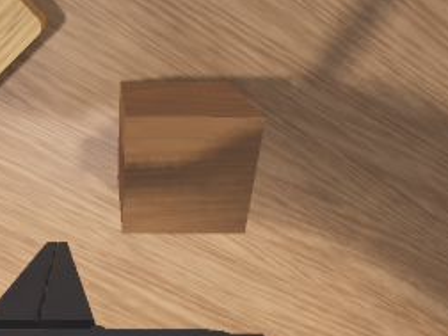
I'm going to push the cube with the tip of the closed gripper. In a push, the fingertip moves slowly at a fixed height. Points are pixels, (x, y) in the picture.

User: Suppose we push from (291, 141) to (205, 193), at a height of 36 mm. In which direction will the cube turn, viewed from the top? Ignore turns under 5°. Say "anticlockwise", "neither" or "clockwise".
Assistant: clockwise

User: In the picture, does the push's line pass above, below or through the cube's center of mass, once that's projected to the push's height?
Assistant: Below it

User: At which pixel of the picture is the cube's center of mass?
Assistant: (178, 152)

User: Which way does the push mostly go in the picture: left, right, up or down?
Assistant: left
